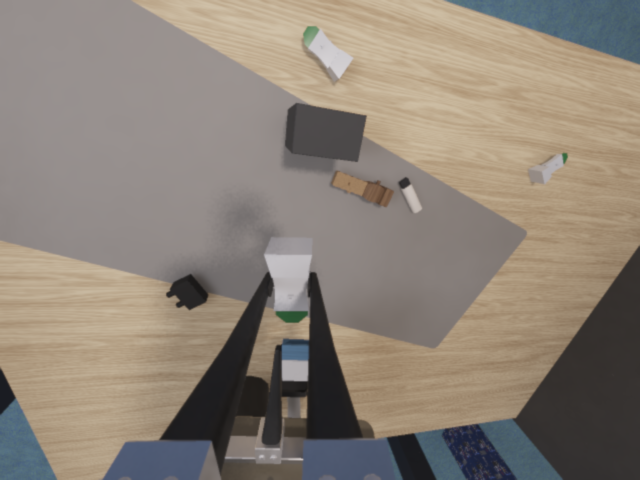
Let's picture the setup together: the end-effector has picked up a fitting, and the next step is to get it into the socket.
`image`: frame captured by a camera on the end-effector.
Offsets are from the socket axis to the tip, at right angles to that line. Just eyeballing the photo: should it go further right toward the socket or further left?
It should go further right.
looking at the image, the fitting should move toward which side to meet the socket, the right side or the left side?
the right side
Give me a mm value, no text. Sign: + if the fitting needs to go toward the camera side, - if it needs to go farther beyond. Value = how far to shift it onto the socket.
-3.1
